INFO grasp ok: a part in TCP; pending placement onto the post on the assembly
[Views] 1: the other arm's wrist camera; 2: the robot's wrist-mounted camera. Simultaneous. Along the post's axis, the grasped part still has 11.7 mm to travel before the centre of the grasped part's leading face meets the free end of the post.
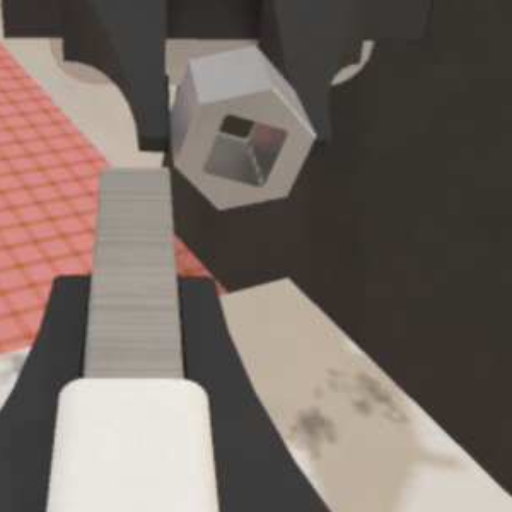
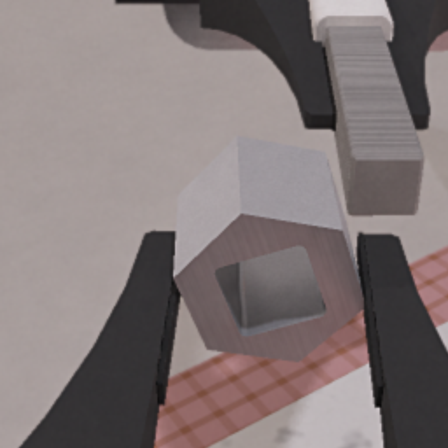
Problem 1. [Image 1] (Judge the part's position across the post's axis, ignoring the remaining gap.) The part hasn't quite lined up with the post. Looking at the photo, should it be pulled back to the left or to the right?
It should be pulled back to the left.

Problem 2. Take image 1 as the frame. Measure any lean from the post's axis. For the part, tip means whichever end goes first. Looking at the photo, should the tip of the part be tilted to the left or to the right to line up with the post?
To the left.

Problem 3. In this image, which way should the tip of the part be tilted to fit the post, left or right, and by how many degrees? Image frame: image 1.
Left, 2 degrees

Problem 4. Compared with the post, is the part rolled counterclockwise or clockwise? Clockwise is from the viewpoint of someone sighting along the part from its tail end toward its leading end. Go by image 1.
Counterclockwise

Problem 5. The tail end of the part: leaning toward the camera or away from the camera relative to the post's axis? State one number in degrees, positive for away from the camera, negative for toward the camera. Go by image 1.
-1

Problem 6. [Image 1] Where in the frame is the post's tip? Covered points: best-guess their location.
(134, 195)

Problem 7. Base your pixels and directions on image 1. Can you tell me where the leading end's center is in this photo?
(245, 151)

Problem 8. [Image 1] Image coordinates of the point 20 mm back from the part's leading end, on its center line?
(231, 109)

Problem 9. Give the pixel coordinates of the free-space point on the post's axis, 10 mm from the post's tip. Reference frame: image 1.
(134, 170)

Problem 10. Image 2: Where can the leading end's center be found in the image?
(264, 208)

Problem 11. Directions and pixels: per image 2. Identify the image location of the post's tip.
(385, 187)

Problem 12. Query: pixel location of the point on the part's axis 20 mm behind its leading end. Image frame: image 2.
(270, 283)

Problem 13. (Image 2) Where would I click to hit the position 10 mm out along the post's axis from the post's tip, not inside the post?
(393, 219)

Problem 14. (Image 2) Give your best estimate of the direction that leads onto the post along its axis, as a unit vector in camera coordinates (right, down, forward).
[-0.02, -0.60, 0.80]

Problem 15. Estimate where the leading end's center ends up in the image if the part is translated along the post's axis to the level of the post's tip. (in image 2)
(263, 171)

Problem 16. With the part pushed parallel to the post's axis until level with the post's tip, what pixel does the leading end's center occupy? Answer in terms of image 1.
(251, 180)

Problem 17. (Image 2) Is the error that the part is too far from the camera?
No
